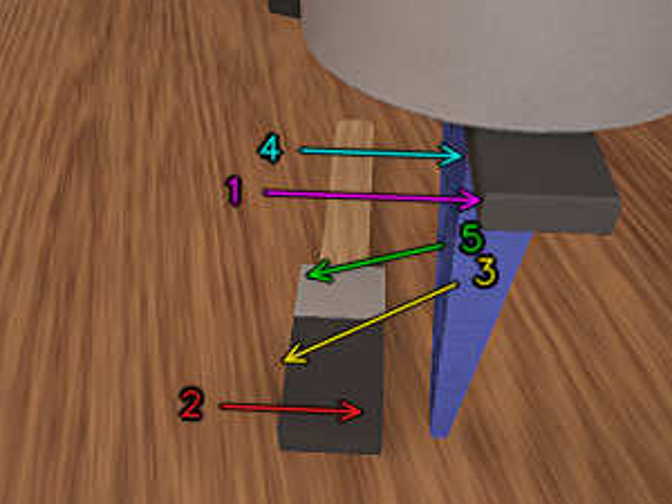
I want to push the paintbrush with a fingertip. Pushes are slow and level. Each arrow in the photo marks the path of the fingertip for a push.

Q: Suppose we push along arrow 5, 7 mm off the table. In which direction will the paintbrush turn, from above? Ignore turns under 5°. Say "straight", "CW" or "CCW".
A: straight
